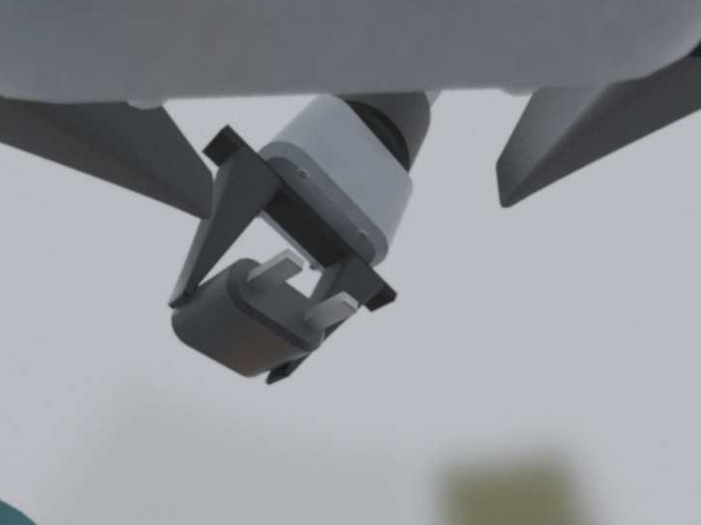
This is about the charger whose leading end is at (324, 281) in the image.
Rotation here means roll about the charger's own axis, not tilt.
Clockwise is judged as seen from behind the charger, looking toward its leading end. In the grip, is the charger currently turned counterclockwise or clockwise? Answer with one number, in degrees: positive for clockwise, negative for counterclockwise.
12
